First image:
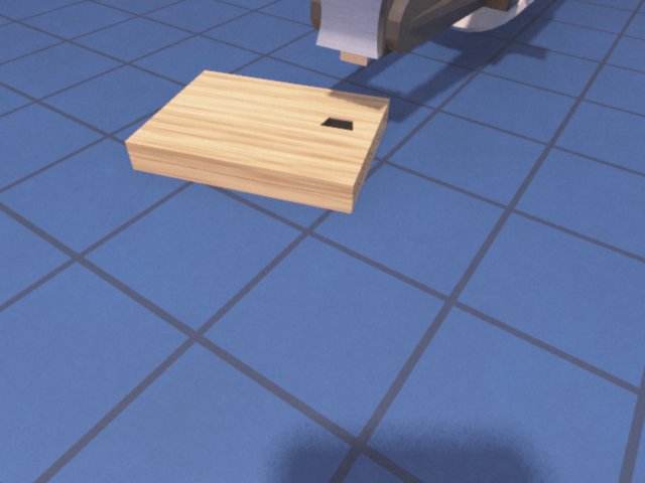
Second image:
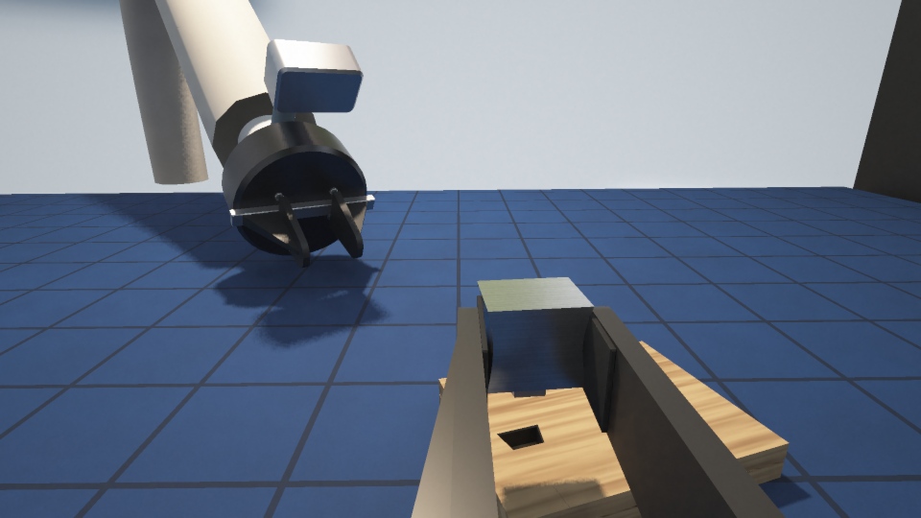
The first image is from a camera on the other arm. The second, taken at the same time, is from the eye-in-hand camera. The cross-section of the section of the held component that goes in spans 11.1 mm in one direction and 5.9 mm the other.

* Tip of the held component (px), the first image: (356, 60)
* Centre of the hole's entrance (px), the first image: (338, 123)
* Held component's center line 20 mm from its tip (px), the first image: (360, 5)
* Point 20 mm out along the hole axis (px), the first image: (340, 75)
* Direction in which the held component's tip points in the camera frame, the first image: [-0.02, 0.72, 0.69]
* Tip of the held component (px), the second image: (527, 390)
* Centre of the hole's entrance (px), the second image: (523, 437)
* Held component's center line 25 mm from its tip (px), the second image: (531, 305)
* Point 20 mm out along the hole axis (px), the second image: (525, 380)
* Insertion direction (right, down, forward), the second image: [0.01, 0.95, 0.32]
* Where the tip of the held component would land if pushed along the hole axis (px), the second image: (524, 460)
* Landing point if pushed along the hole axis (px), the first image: (353, 114)
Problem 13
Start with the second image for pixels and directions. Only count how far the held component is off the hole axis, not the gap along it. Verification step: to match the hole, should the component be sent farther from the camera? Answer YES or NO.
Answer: YES
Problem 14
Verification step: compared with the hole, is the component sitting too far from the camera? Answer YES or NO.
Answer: NO
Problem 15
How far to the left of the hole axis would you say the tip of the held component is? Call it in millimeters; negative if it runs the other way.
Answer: -1
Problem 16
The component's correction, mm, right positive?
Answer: -1 mm
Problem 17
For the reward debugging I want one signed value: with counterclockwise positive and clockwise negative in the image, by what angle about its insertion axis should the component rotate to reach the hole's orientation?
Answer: 12.5°
